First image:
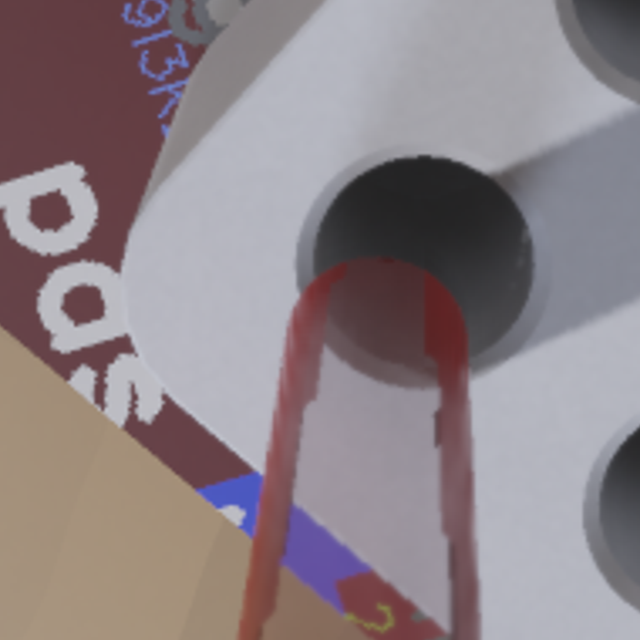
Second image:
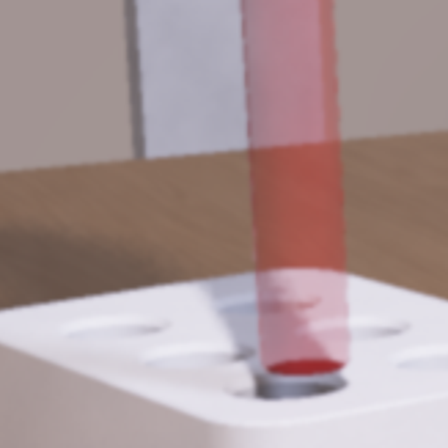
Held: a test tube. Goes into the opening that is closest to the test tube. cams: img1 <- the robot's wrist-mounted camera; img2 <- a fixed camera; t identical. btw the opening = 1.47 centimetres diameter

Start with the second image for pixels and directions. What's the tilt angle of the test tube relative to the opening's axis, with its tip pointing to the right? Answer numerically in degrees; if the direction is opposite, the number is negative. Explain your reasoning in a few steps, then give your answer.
Tip at (306, 367)
30 mm back along its center line: (294, 141)
If it were straight, that would be at (294, 141)
The difference has a component of 0.0 px to the left
At about 7.74 px/mm, that's 0.0 / 7.74 = 0.0 mm
Its back end leans asin(0.0 / 30) = 0° that way
Answer: 0

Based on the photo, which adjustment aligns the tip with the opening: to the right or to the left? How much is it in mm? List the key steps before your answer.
Tip at (306, 367), opening at (286, 385)
Gap along the axis ≈ 3.3 mm
Pushed straight in, it lands at (307, 391)
Its miss has a component of 20.8 px to the right
Scale that way ≈ 7.56 px/mm
Offset = 20.8 / 7.56 = 2.8 mm
Answer: Left, 2.8 mm

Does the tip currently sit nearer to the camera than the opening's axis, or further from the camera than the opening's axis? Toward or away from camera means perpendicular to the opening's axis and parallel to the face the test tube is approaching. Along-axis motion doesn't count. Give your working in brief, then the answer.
The second image: tip at (306, 367), opening at (286, 385)
The first image: tip at (376, 339), opening at (423, 267)
Let g be the gap along the axis, d the offset away from the second image's camera, and s the offset to the right in the second image
s ≈ 2.7 mm
In the second image it looks 2.3 mm out along the axis: 0.97 g + 0.22 d = 2.3
In the first image it looks -3.0 mm across the axis (right is positive): 0.94 d + 0.34 s = -3.0
Solving: g = 3.3 mm, d = -4.2 mm
Answer: Nearer
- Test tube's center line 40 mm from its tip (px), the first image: (363, 578)
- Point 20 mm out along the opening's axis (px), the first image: (423, 362)
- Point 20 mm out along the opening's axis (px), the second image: (278, 237)
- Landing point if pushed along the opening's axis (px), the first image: (377, 324)

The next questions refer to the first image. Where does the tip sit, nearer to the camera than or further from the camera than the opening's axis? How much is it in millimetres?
Further, 4.1 mm

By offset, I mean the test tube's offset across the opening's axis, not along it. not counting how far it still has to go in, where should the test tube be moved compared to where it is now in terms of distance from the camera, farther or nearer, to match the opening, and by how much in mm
nearer, 4.1 mm

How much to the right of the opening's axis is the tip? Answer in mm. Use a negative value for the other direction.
-2.9

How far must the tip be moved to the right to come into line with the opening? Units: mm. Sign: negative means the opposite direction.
2.9
